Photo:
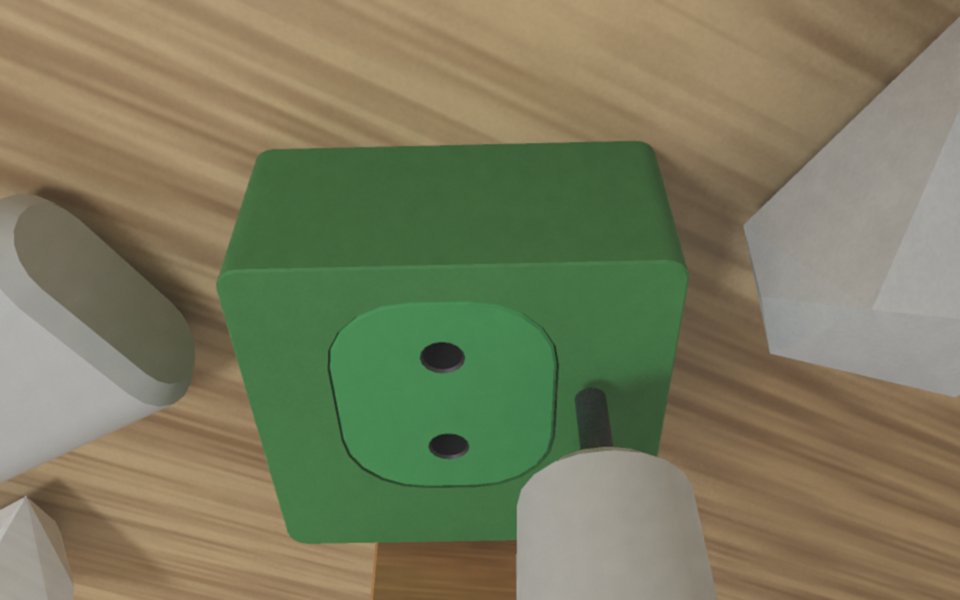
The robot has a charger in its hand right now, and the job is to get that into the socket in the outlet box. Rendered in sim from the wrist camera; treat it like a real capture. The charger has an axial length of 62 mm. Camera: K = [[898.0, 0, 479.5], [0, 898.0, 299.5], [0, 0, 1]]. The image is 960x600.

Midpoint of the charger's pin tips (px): x=586, y=439
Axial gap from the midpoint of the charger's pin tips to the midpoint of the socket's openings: 2.2 mm
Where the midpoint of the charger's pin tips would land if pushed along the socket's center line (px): x=584, y=428
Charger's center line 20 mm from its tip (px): x=600, y=561
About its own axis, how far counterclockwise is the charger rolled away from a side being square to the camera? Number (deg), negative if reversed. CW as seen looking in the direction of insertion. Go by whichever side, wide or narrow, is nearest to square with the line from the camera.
-7.6
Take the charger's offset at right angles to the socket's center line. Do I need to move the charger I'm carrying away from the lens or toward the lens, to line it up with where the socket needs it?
I need to move it toward the lens.
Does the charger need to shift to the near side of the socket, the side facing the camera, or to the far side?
near
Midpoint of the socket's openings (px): x=445, y=404
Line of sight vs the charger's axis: 51.3 degrees
